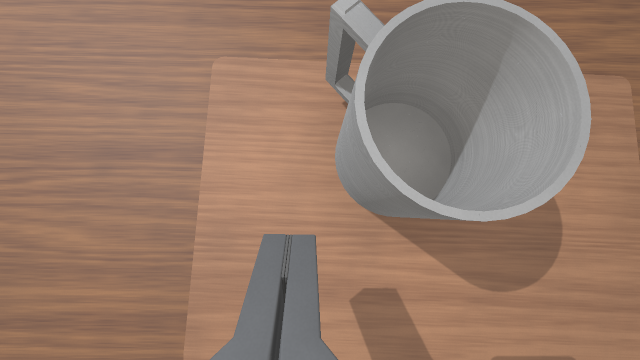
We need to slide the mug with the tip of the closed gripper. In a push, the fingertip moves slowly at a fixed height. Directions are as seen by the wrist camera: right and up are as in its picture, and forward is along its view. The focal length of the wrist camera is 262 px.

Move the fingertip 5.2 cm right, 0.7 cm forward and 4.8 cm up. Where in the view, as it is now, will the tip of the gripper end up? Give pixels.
(406, 140)

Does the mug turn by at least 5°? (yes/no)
no

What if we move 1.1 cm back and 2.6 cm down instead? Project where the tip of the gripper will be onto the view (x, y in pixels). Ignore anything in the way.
(287, 328)

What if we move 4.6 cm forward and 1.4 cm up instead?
(299, 208)

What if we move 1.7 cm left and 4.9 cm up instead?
(249, 135)

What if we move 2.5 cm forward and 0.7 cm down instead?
(296, 251)
